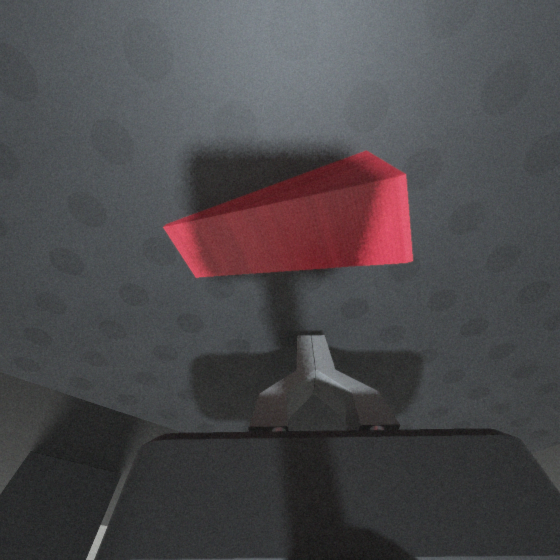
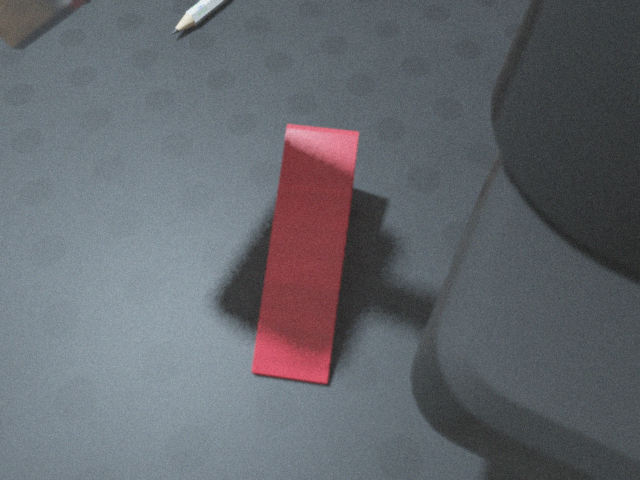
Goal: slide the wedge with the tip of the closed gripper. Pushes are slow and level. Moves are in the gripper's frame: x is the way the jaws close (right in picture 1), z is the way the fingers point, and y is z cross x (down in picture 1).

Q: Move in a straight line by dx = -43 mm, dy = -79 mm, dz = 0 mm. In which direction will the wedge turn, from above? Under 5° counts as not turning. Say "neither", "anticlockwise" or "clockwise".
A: clockwise
